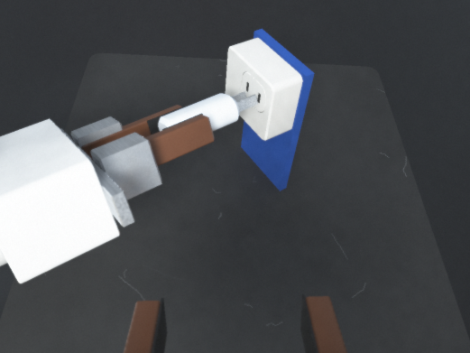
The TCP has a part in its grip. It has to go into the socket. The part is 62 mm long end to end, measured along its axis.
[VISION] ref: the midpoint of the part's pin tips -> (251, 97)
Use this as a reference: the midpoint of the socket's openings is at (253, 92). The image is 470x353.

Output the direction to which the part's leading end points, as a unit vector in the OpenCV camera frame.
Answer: [0.84, -0.40, 0.37]
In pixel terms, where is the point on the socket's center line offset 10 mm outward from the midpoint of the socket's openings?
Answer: (240, 97)
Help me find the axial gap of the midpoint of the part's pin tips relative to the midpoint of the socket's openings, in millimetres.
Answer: 1.2 mm
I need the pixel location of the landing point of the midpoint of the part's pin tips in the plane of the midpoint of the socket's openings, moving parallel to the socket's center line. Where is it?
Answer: (252, 96)
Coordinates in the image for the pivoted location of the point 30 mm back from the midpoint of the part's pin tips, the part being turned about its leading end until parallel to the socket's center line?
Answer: (211, 112)
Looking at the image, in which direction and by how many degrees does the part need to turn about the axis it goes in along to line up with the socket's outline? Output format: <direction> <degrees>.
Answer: clockwise 28
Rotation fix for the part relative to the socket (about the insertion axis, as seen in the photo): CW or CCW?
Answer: CW
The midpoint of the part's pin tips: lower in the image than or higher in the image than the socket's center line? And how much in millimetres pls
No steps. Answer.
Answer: lower, 2.5 mm
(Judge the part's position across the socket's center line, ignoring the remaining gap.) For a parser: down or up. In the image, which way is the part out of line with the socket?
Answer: down
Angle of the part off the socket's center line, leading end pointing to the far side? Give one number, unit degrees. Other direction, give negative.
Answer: -1
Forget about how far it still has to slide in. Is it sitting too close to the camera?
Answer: No
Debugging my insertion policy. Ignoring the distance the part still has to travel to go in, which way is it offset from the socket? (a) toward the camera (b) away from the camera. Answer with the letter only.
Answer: b
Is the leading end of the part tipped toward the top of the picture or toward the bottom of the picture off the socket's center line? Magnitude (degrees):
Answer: up, 1°
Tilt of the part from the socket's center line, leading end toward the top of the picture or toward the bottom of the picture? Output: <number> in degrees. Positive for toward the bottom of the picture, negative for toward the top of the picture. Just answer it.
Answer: -1
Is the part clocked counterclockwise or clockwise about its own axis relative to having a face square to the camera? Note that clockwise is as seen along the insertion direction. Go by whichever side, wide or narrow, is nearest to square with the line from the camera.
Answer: clockwise
